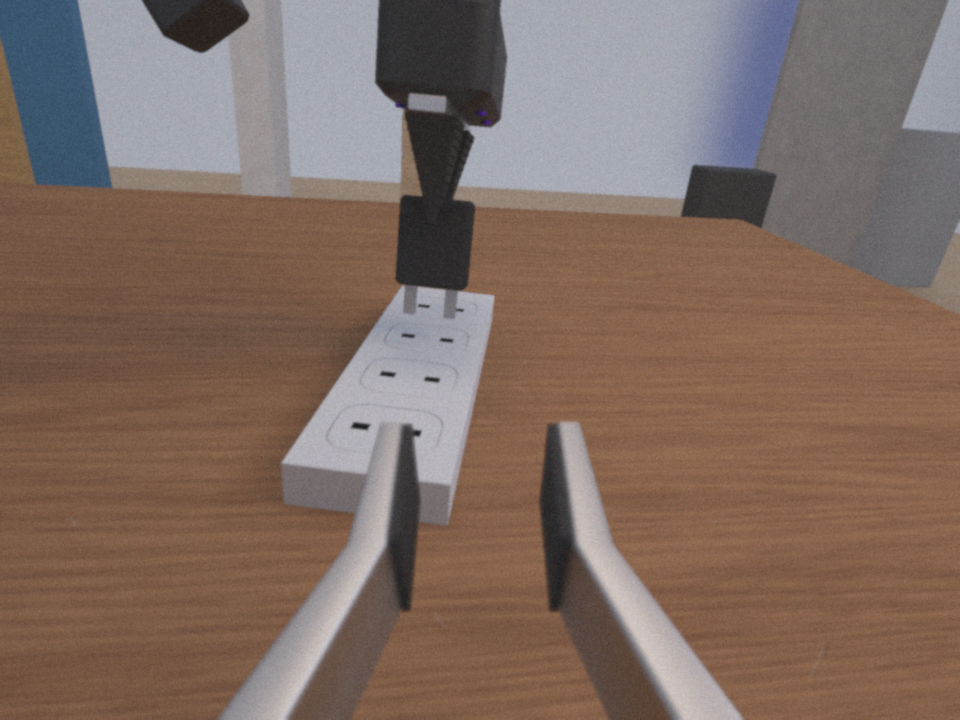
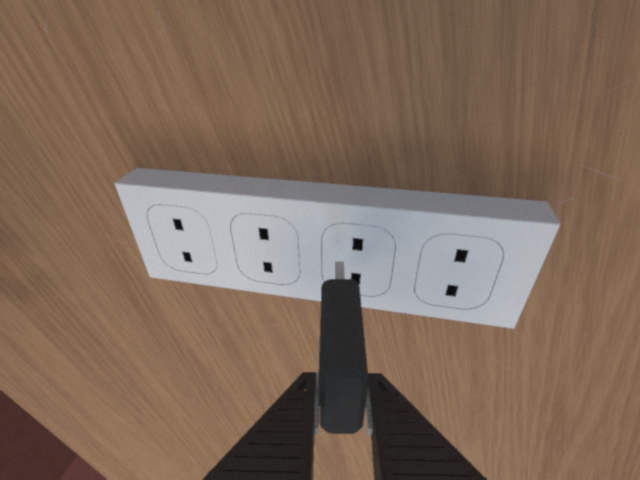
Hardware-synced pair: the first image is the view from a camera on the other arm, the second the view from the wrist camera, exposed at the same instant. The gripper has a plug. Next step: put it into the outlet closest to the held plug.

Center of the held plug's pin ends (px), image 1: (429, 315)
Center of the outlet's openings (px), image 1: (427, 337)
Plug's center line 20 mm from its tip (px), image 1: (432, 279)
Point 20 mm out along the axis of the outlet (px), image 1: (429, 304)
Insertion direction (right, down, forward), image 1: [-0.08, 0.90, 0.44]
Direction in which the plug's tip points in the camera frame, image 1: [-0.10, 0.96, 0.27]
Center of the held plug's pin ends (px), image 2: (338, 283)
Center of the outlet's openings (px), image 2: (356, 262)
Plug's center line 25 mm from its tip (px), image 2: (340, 324)
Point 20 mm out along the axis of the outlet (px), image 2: (351, 288)
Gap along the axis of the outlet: 16 mm
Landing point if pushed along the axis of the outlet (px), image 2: (344, 262)
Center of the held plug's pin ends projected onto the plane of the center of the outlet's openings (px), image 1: (427, 342)
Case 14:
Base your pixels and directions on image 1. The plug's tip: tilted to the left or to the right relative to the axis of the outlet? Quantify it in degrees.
2° left
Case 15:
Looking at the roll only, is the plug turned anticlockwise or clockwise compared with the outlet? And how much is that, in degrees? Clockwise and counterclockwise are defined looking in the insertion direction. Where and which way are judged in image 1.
0°
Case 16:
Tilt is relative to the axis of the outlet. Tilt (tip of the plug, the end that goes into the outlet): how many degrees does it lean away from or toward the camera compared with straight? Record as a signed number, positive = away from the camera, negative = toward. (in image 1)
-10°
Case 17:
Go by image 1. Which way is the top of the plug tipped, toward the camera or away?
away
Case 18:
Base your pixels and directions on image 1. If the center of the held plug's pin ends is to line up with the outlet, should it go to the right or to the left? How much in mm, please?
0 mm
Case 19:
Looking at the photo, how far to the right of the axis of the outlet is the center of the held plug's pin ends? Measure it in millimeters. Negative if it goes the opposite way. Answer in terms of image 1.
0
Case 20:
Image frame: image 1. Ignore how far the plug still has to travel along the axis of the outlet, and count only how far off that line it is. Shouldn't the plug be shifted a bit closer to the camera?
No
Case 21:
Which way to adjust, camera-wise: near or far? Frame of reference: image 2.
Near.
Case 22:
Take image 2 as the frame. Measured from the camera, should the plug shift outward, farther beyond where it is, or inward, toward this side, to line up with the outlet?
Inward
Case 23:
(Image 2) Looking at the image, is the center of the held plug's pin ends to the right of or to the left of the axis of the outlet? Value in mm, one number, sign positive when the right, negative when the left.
-6
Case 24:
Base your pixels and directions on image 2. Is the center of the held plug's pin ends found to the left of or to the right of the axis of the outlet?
Left
